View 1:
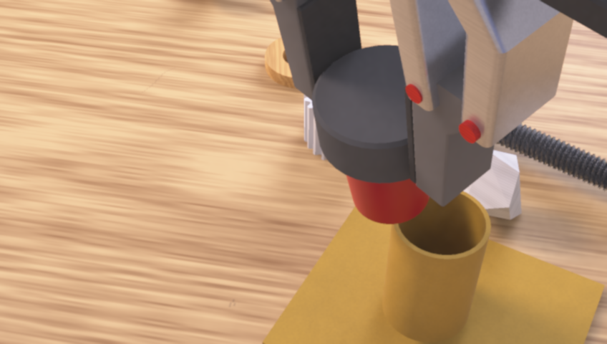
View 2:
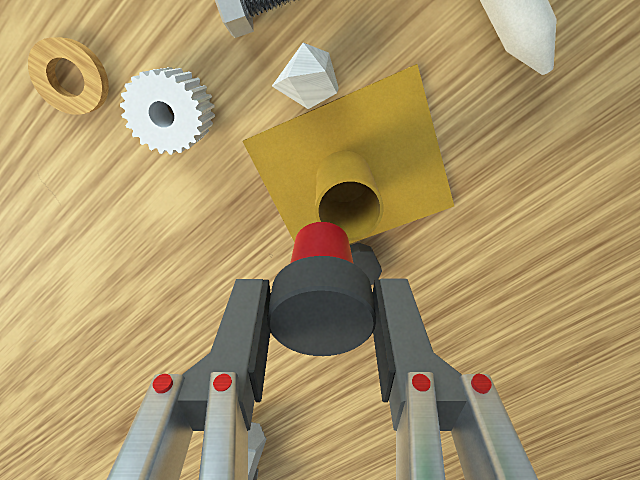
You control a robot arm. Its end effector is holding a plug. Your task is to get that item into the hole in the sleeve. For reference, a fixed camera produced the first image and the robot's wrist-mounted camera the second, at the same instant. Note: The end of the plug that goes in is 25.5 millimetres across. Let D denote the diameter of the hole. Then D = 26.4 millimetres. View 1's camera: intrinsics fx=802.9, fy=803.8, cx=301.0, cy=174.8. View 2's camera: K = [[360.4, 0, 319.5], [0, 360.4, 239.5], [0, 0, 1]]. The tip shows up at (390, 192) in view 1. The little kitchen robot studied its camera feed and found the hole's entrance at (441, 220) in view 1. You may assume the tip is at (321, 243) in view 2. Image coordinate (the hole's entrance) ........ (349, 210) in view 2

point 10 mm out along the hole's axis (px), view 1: (445, 197)
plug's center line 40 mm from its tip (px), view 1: (382, 98)
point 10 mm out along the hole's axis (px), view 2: (351, 220)
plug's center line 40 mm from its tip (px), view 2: (321, 319)
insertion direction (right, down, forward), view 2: [0.00, -0.48, 0.88]
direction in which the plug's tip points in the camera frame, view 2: [0.01, -0.62, 0.78]
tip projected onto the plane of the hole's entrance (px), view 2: (321, 233)
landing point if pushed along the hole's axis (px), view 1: (388, 214)
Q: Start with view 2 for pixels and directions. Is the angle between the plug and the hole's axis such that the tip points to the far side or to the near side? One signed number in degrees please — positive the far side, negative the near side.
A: -10
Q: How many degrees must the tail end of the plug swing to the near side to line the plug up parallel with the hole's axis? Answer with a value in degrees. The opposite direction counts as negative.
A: +10
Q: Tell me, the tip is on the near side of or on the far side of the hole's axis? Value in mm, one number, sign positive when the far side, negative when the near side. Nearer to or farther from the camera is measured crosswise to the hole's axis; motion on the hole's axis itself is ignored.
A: +9.6
